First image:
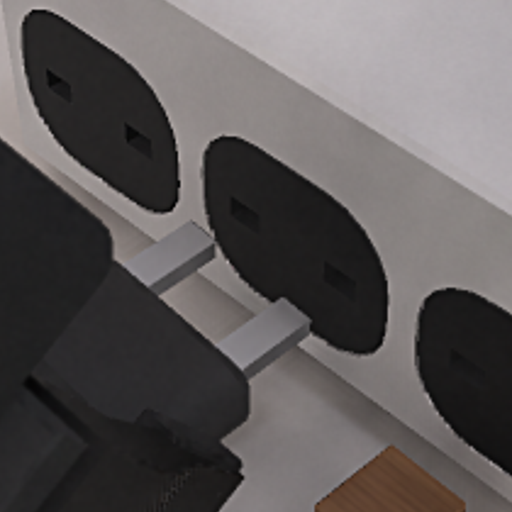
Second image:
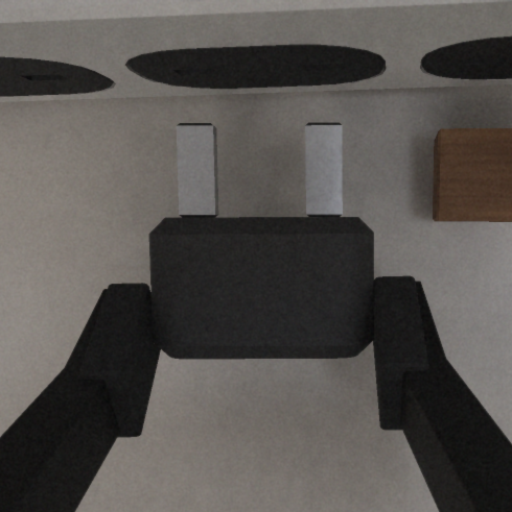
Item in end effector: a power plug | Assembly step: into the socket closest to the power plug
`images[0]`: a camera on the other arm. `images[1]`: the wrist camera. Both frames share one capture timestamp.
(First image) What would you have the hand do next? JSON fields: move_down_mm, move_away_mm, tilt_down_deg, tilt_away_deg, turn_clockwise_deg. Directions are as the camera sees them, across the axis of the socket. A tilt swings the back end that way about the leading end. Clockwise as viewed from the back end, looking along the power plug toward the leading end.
{"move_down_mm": 0.1, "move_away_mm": -0.2, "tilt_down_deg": 0, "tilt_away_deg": -1, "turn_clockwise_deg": -5}
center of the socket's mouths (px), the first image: (291, 247)
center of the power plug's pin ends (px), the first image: (250, 275)
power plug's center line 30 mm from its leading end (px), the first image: (106, 375)
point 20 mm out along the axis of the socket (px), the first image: (202, 309)
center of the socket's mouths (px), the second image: (259, 69)
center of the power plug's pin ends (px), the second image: (260, 123)
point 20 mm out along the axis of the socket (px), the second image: (263, 187)
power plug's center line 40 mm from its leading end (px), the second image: (264, 351)
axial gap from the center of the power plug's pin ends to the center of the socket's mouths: 0.91 cm
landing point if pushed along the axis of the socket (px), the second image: (258, 69)
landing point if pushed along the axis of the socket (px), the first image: (290, 247)
